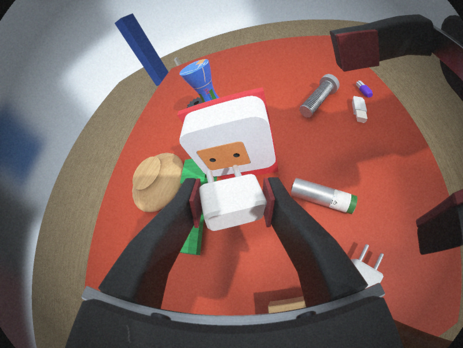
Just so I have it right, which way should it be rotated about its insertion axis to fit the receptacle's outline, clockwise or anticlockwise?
Anticlockwise

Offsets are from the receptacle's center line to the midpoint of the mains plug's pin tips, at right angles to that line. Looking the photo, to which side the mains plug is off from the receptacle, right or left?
Left

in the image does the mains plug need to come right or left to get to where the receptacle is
right

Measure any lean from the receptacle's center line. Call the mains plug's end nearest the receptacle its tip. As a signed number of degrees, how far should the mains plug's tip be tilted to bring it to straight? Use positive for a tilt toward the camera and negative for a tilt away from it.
+12°

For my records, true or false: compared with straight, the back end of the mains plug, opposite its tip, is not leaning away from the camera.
True

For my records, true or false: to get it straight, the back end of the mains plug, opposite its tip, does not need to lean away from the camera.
False

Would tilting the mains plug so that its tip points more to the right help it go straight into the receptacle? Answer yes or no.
yes

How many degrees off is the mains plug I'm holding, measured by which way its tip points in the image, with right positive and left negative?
-13°
